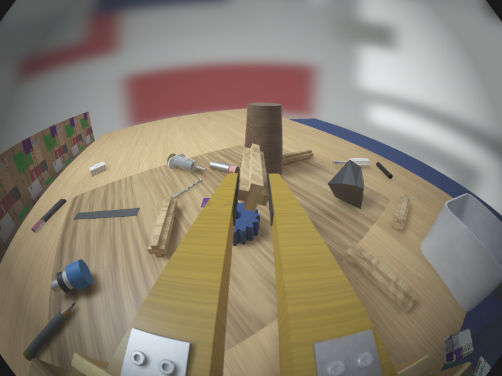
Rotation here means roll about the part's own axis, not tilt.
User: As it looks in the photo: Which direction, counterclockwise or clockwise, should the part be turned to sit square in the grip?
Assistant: counterclockwise
